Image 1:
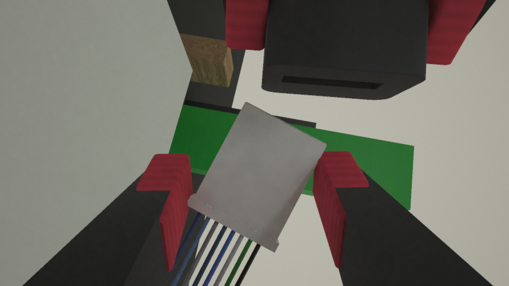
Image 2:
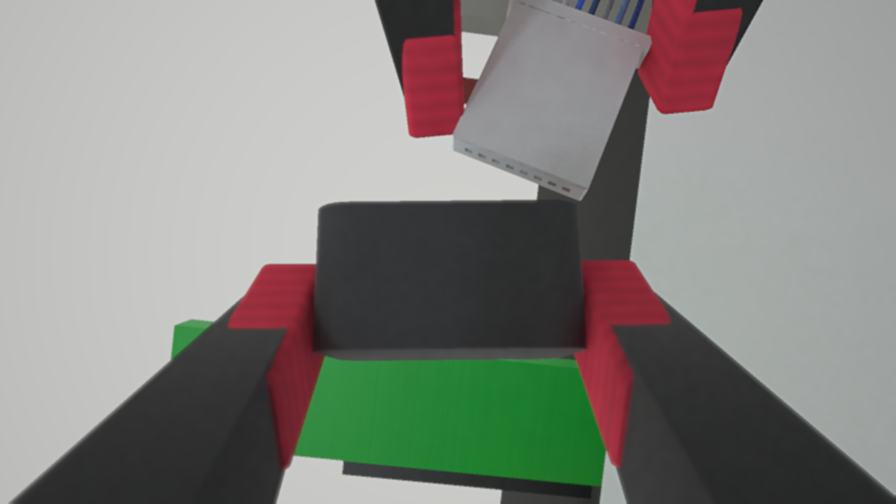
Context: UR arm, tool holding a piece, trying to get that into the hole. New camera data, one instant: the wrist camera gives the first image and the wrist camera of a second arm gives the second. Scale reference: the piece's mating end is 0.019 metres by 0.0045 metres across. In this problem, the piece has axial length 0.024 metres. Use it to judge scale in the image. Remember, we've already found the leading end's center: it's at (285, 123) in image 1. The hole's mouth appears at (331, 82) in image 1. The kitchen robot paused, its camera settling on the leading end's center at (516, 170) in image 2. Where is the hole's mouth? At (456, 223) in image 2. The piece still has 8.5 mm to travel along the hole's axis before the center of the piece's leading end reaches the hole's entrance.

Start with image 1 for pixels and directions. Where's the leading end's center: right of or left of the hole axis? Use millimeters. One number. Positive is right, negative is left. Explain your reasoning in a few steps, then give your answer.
Leading end at (285, 123), hole at (331, 82)
Gap along the axis ≈ 8.5 mm
Pushed straight in, it lands at (288, 84)
Its miss has a component of 42.5 px left
Scale that way ≈ 4.86 px/mm
Offset = 42.5 / 4.86 = 8.7 mm
=> -8.7

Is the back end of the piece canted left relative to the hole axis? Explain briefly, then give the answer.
Leading end at (285, 123)
20 mm back along its center line: (240, 207)
If it were straight, that would be at (278, 218)
The difference has a component of 38.1 px left
At about 4.75 px/mm, that's 38.1 / 4.75 = 8.0 mm
Its back end leans asin(8.0 / 20) = 24° that way, so its leading end points right
=> yes

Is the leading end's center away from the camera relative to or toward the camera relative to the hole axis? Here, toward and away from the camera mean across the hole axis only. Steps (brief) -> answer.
Image 1: leading end at (285, 123), hole at (331, 82)
Image 2: leading end at (516, 170), hole at (456, 223)
Let g be the gap along the axis, d the offset away from image 1's camera, and s the offset to the right in image 1
s ≈ -8.8 mm
In image 1 it looks 8.7 mm out along the axis: 0.97 g + 0.25 d + 0.02 s = 8.7
In image 2 it looks 7.1 mm out along the axis: 0.96 g - 0.26 d + 0.04 s = 7.1
Solving: g = 8.5 mm, d = 2.6 mm
=> away

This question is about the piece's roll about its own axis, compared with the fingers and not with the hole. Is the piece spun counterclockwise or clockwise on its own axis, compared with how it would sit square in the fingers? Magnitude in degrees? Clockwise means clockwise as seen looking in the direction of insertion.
counterclockwise, 1°
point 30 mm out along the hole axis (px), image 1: (321, 232)
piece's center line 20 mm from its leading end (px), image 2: (568, 48)
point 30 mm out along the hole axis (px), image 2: (453, 10)
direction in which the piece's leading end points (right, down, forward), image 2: [-0.39, 0.89, -0.23]
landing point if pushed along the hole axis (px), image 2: (519, 231)
